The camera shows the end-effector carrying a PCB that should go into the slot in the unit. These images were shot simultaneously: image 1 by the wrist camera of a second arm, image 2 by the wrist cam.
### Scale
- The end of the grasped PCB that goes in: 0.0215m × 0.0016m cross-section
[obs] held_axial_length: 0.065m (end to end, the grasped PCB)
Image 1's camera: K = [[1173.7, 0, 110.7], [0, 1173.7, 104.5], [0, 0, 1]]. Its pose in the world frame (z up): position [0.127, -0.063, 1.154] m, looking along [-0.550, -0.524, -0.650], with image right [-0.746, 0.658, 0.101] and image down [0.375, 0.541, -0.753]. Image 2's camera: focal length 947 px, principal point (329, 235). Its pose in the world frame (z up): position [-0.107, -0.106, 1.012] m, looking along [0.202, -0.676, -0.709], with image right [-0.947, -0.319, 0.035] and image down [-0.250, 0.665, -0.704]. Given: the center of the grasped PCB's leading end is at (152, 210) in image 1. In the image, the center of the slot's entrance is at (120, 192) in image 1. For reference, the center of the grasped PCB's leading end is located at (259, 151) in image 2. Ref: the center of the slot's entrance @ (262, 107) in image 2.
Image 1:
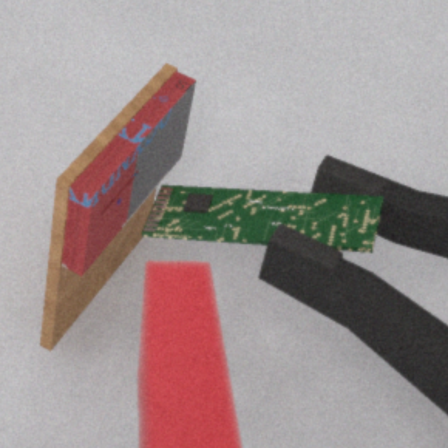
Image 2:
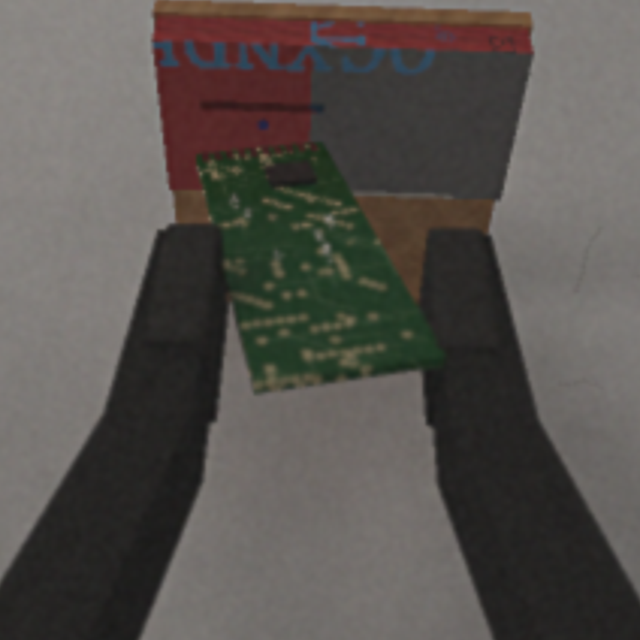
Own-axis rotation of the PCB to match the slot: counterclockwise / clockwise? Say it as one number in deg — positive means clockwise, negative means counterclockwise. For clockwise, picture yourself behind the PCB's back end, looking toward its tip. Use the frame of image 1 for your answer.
+1
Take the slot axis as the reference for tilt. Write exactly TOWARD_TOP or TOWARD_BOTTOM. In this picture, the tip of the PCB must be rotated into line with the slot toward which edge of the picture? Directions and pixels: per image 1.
TOWARD_TOP
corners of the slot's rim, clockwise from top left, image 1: (138, 169), (137, 173), (100, 216), (101, 211)
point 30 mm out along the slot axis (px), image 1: (209, 236)
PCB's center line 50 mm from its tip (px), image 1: (322, 220)
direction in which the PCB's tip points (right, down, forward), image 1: [-0.93, -0.03, 0.35]
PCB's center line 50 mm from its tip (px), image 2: (322, 303)
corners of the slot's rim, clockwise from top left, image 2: (200, 100), (325, 104), (324, 113), (201, 109)
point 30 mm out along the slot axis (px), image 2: (251, 226)
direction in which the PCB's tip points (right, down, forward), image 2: [-0.22, -0.45, 0.87]
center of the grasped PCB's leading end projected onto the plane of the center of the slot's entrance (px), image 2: (263, 111)
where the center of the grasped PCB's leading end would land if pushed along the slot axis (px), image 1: (119, 194)
